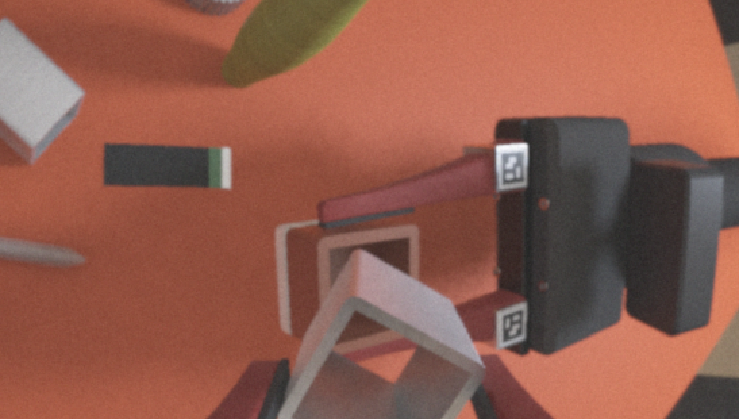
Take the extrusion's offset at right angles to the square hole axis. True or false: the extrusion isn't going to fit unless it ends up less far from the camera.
False

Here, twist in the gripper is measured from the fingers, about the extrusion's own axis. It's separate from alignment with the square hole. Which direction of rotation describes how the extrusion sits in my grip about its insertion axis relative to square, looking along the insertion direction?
Clockwise

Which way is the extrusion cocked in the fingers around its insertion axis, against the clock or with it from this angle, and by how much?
With the clock, 31°

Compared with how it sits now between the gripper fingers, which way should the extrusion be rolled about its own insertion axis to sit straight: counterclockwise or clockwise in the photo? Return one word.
counterclockwise

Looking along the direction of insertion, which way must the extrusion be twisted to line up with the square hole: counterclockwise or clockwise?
counterclockwise

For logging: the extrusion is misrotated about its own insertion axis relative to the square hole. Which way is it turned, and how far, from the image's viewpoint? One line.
clockwise 31 degrees

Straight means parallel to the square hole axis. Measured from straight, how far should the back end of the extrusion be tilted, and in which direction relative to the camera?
32°, away from the camera

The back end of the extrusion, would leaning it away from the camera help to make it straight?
Yes

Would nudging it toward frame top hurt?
No

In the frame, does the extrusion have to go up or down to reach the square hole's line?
It has to go up in the frame.

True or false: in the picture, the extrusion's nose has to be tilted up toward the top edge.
False

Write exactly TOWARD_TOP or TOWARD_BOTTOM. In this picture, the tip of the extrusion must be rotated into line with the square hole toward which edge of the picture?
TOWARD_BOTTOM

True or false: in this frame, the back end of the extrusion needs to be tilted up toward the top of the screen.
True
